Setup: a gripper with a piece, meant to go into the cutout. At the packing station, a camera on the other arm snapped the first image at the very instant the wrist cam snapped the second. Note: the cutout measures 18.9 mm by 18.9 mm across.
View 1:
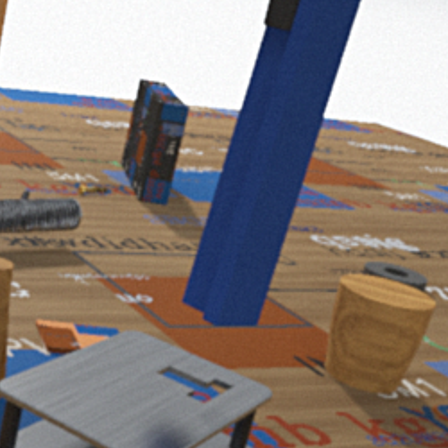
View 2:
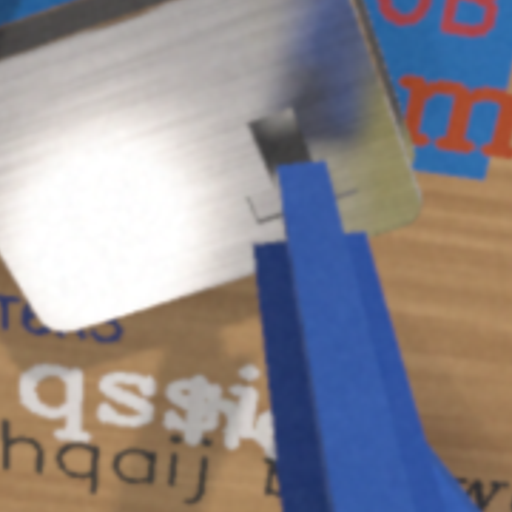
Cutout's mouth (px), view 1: (190, 381)
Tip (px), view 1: (212, 314)
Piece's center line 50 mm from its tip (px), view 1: (264, 148)
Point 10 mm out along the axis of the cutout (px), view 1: (198, 351)
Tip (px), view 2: (306, 215)
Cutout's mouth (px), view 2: (288, 163)
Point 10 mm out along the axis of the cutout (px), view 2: (287, 189)
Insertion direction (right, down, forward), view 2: [-0.06, -0.56, 0.82]
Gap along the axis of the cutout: 21.0 mm
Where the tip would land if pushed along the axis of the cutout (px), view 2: (307, 157)
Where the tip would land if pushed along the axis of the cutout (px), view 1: (196, 378)

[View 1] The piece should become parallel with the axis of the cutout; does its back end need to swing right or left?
Left

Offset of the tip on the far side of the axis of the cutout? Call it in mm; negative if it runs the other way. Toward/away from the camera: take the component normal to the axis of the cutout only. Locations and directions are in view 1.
3.2

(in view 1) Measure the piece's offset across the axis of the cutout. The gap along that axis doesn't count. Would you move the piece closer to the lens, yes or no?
Yes

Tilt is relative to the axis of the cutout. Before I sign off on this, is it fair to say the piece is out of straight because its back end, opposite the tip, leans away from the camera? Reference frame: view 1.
Yes

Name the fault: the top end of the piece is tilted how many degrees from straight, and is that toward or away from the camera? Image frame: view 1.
5 degrees away from the camera

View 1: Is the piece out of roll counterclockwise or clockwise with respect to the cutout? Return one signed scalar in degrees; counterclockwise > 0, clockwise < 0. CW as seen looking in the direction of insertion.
-15

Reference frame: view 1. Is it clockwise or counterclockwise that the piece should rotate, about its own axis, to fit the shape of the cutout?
Counterclockwise

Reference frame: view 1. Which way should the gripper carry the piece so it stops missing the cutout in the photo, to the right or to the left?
It should carry it to the left.

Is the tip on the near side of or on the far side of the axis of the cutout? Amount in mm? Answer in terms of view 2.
Near side, 1.3 mm

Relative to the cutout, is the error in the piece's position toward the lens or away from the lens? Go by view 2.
Toward the lens
